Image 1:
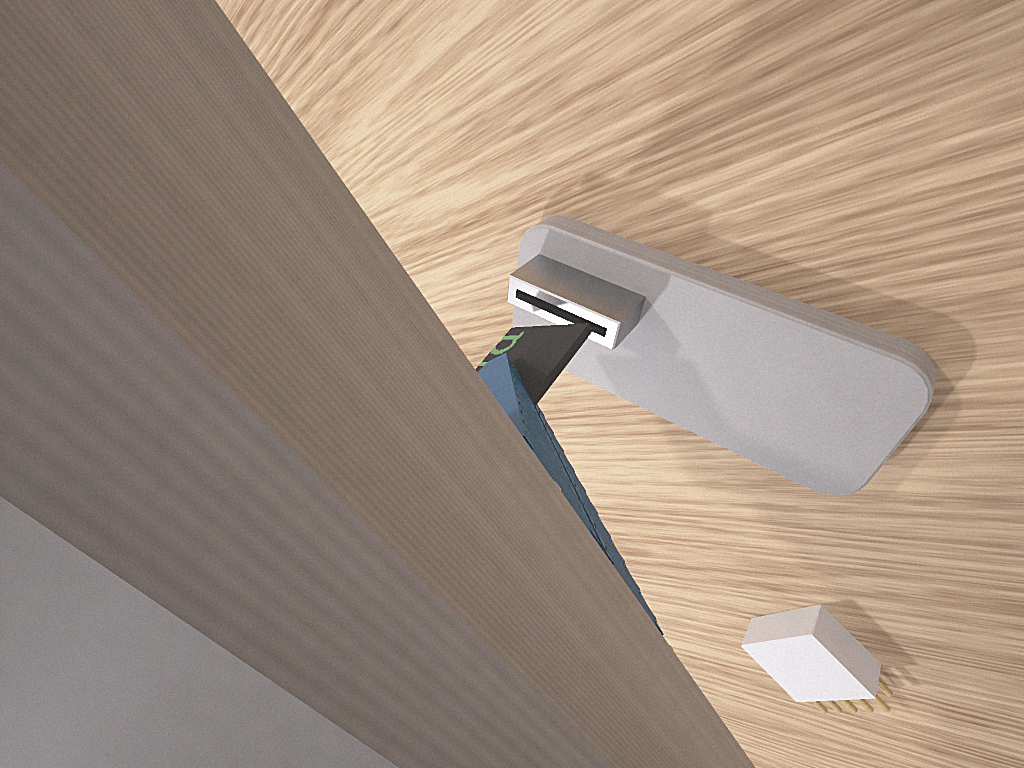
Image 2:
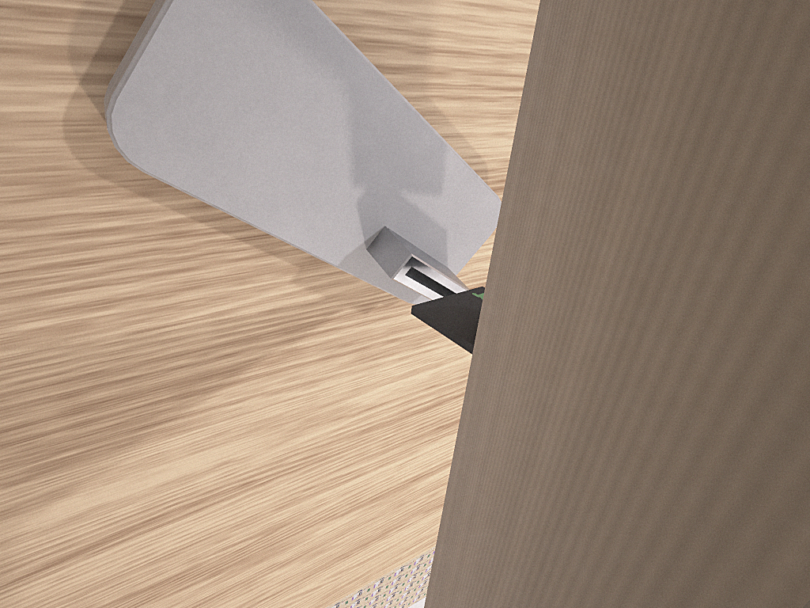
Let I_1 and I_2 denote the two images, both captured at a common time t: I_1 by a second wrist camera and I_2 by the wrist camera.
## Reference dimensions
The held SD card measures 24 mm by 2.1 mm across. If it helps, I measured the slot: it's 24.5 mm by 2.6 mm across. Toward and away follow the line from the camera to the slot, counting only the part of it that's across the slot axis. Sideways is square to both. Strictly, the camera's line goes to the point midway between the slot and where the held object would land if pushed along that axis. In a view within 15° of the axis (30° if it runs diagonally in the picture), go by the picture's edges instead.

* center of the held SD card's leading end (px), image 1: (550, 328)
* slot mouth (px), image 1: (559, 312)
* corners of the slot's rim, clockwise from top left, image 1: (516, 288), (607, 328), (605, 337), (515, 297)
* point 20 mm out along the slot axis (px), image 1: (511, 354)
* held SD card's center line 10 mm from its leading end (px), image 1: (525, 357)
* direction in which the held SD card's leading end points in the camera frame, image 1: [0.56, -0.68, 0.47]
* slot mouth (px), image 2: (436, 287)
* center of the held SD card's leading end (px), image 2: (448, 298)
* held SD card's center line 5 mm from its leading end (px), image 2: (462, 307)
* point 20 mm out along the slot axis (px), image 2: (482, 336)
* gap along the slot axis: 6 mm
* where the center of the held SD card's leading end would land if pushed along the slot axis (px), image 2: (434, 284)
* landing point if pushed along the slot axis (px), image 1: (564, 316)
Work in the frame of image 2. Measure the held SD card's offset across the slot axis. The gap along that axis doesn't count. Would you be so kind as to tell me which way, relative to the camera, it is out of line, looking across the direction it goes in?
Toward the camera
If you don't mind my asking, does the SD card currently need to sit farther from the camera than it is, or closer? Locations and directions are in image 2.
farther
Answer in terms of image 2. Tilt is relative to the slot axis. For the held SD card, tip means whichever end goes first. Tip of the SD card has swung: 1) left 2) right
1
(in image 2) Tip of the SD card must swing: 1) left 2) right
2
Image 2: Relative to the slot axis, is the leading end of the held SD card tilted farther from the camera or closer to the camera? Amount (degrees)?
farther, 3°
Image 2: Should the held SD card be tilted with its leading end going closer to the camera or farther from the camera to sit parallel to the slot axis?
closer
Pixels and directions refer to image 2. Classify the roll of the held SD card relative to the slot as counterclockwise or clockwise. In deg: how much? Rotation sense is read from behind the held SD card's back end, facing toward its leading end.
counterclockwise, 32°
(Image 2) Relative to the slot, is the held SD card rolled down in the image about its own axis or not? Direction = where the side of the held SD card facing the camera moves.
yes
